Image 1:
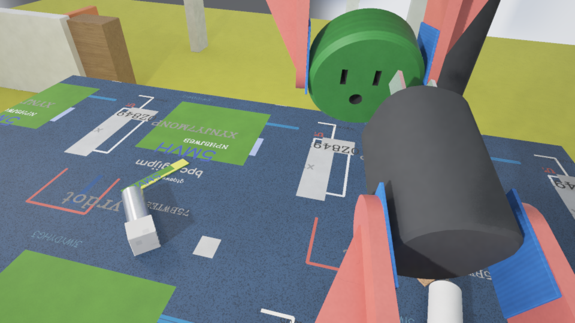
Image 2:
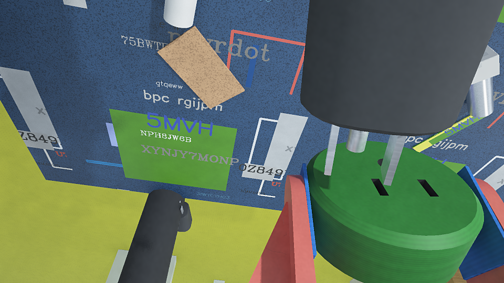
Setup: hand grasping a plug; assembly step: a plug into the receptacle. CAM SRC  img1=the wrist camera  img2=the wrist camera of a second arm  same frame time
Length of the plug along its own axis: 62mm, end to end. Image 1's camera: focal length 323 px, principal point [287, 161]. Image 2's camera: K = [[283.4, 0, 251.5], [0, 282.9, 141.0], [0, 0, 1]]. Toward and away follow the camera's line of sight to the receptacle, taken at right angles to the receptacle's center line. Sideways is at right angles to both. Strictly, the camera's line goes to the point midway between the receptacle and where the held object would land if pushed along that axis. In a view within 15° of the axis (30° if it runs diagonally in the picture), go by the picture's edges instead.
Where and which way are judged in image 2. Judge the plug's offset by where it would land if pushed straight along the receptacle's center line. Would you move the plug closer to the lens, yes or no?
No
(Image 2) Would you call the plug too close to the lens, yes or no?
Yes
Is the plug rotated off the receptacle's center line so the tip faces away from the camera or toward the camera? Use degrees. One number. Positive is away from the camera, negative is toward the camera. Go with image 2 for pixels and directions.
0
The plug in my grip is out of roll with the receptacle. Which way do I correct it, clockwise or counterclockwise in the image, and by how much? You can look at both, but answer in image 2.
Counterclockwise, by 15°.
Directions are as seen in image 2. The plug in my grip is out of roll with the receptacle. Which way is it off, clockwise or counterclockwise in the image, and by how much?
Clockwise, by 15°.
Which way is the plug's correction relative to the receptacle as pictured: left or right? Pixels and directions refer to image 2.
Right
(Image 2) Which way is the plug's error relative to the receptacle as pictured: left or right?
Left
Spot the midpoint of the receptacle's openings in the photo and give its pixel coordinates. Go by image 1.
[358, 88]
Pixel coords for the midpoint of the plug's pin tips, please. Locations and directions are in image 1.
[403, 92]
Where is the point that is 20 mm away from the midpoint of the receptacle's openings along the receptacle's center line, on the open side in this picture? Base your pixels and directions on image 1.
[362, 124]
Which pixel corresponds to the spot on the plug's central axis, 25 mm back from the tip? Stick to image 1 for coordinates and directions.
[416, 144]
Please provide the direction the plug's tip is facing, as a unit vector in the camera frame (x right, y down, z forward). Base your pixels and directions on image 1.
[0.06, -0.80, 0.60]
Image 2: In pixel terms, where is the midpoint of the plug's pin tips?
[355, 161]
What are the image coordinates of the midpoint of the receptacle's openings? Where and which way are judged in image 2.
[395, 175]
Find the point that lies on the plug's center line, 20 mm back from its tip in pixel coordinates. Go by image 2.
[373, 83]
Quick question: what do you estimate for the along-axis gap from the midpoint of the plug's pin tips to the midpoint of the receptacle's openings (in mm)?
8.8 mm
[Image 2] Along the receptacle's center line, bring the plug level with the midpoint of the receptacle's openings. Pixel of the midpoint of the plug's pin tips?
[348, 188]
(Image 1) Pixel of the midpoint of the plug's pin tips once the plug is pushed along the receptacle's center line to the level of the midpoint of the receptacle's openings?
[399, 76]
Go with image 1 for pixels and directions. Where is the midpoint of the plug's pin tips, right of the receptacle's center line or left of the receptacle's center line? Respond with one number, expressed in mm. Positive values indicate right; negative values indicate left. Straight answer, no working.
16.0
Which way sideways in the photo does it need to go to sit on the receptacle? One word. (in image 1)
left
